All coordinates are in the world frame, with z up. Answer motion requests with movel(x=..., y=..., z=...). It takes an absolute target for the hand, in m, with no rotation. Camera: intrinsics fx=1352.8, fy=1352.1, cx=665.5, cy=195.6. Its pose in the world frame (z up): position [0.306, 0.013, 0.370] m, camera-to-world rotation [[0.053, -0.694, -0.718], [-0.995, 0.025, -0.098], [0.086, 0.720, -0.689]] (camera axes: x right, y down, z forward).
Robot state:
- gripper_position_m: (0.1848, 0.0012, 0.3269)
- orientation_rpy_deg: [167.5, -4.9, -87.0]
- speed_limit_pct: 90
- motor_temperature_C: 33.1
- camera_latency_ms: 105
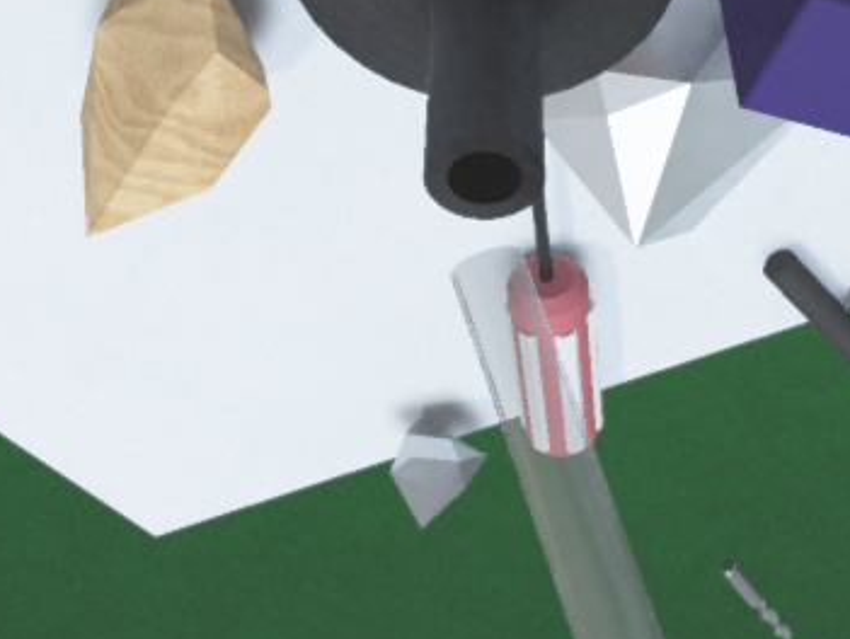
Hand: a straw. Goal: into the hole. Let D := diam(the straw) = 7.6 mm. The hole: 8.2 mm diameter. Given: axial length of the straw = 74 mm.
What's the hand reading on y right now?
0.0012
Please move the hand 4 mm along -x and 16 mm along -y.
movel(x=0.1808, y=-0.0148, z=0.3269)
